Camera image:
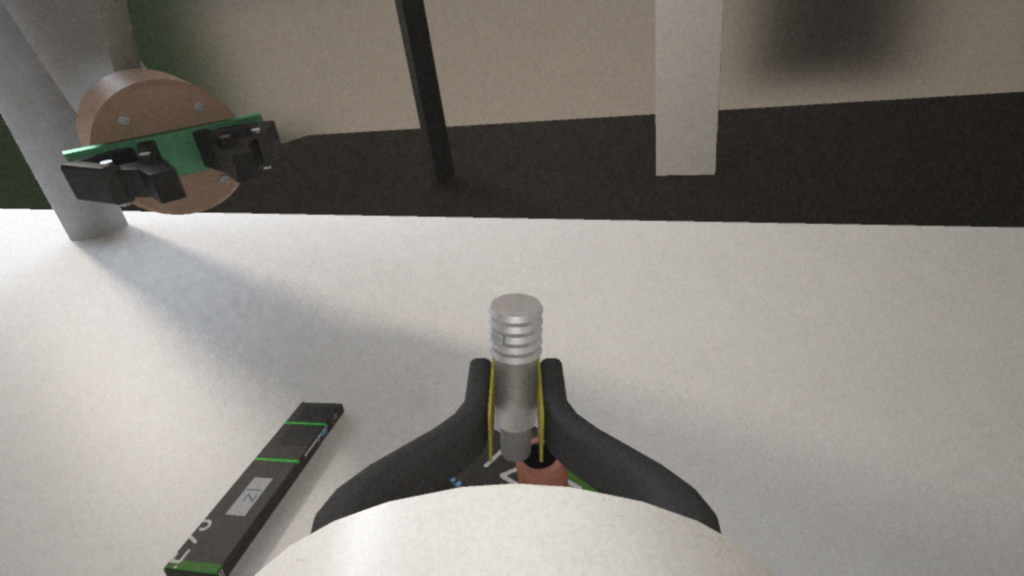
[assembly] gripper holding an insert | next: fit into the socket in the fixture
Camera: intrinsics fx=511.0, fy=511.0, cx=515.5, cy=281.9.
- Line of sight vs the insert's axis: 46°
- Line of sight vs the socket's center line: 45°
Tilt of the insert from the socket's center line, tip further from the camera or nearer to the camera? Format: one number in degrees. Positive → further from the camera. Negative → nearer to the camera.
-1
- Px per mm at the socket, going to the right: 3.4
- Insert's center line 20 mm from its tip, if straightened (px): (506, 396)
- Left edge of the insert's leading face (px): (501, 452)
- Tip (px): (515, 451)
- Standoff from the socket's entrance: 3.8 mm
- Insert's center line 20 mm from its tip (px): (515, 395)
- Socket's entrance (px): (539, 455)
